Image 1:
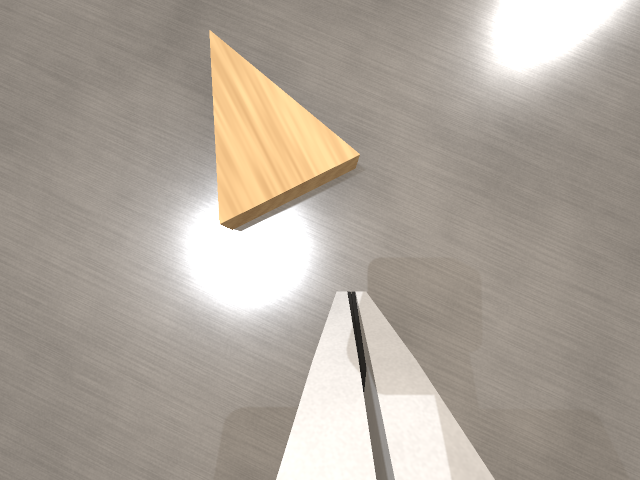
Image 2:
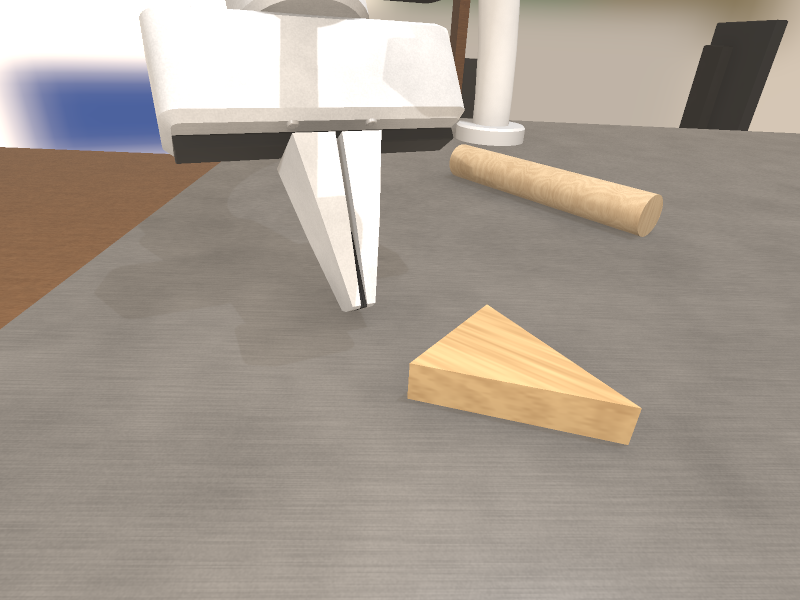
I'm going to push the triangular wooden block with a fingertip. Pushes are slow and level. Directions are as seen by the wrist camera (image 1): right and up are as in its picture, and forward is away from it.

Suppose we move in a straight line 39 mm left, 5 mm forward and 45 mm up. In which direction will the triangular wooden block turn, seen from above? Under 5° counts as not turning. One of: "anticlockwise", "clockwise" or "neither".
clockwise

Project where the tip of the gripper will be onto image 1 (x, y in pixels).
(246, 187)

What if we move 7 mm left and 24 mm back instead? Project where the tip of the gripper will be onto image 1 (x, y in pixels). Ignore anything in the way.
(334, 327)
